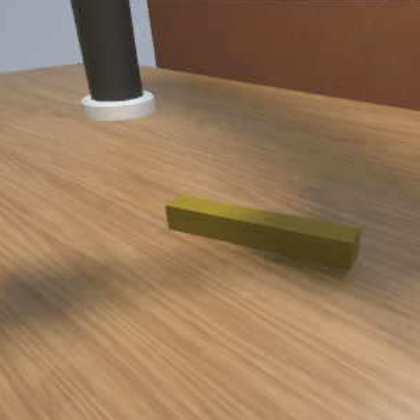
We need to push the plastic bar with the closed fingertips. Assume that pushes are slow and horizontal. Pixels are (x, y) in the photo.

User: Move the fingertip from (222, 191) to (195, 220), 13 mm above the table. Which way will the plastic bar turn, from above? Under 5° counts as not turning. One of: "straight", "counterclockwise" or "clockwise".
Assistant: counterclockwise
